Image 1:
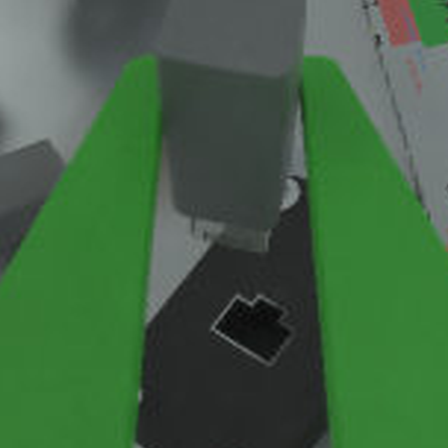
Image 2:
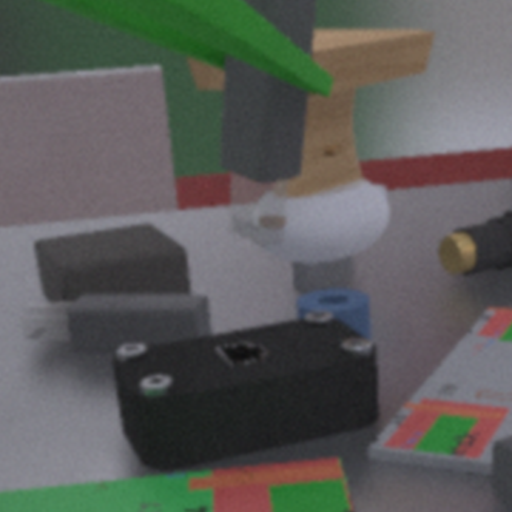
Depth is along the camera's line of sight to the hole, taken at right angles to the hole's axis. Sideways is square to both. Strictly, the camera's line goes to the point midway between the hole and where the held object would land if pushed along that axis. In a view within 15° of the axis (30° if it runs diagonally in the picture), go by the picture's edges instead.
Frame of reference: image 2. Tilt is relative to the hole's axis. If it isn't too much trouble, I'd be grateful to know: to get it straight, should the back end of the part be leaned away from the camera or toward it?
Away
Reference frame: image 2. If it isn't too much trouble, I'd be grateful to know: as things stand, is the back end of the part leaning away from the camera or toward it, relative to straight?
Toward
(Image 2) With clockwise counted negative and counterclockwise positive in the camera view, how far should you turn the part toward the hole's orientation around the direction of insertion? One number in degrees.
-24°
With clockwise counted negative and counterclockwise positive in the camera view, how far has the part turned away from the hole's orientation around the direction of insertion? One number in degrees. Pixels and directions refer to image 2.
+24°
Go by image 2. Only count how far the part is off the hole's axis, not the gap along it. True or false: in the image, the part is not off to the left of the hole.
True
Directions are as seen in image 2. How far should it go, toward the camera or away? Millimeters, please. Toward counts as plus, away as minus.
+6.5 mm
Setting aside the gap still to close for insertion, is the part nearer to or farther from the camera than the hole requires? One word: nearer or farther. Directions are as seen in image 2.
farther
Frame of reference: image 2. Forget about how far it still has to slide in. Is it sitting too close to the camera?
No
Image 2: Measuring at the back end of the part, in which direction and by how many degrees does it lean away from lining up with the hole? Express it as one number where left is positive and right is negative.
-9°
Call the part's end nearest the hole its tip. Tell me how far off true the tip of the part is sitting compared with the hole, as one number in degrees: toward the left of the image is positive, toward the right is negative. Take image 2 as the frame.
9°
